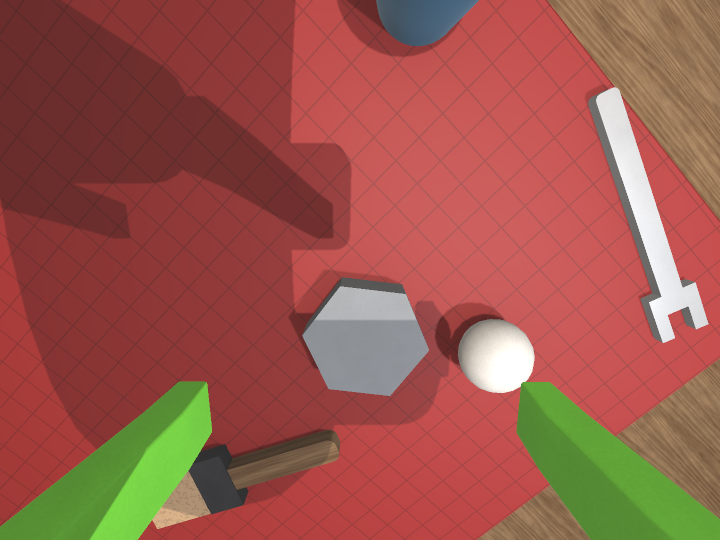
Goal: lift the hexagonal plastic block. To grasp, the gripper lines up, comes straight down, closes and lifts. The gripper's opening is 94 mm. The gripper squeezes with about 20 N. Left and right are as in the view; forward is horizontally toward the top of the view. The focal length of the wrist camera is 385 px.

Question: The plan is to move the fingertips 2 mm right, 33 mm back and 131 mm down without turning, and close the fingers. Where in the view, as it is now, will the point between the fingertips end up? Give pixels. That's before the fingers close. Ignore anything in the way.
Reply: (365, 336)

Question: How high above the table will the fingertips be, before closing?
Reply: 13 mm

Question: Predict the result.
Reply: It's held firmly, and lifts cleanly.
